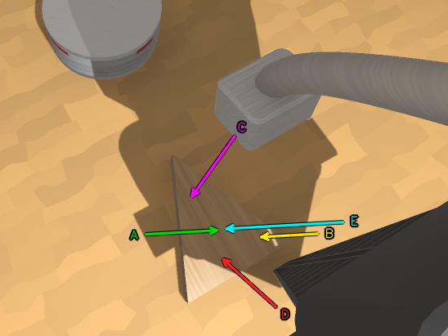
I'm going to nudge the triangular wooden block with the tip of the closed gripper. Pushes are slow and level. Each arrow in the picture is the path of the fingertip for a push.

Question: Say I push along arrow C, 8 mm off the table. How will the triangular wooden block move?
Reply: It slides, and turns counterclockwise by about 25° (seen from above).
